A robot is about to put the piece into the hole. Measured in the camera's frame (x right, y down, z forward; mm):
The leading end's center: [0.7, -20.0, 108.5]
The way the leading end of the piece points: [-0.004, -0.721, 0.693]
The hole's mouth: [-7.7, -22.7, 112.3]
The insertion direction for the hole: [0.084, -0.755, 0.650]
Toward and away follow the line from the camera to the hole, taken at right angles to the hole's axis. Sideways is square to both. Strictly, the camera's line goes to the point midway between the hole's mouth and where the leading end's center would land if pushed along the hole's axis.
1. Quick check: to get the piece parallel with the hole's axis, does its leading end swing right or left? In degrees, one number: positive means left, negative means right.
-4.5
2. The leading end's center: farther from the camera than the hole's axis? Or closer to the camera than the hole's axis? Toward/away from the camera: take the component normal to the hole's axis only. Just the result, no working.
Closer
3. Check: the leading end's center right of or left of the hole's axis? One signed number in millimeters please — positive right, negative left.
+8.5
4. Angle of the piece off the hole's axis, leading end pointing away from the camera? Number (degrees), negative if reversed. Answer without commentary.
+3.9
